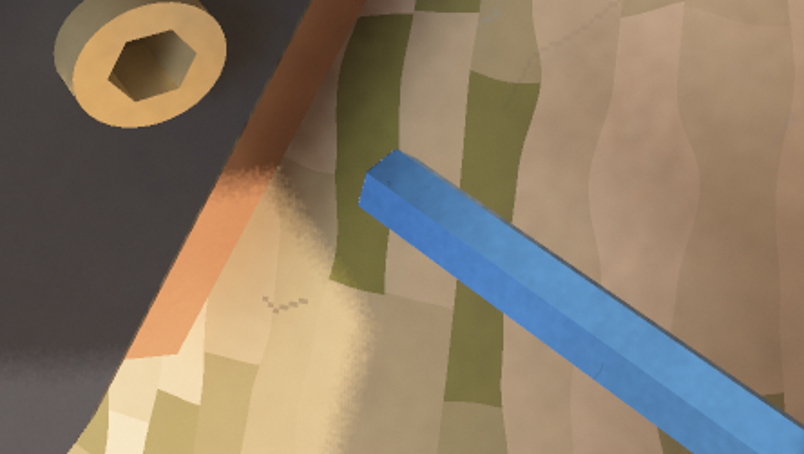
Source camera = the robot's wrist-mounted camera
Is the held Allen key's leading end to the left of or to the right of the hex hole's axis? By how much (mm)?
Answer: Right, 6.9 mm

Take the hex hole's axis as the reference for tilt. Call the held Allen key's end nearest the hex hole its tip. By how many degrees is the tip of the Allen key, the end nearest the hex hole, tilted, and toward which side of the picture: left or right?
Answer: 10° to the left

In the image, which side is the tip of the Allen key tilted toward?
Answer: Left

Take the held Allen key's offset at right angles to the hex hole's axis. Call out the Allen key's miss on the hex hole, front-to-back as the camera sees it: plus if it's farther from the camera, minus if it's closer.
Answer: +9.0 mm

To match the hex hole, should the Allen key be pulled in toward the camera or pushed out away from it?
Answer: Pulled in

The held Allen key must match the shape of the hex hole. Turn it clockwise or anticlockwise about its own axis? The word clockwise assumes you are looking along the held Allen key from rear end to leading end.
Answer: Clockwise

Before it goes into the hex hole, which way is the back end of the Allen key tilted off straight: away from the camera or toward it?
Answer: The back end is tilted 4° away from the camera.
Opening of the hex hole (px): (153, 66)
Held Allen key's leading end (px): (384, 178)
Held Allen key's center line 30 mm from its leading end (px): (721, 419)
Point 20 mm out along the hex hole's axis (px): (287, 237)
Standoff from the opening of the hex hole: 13.9 mm
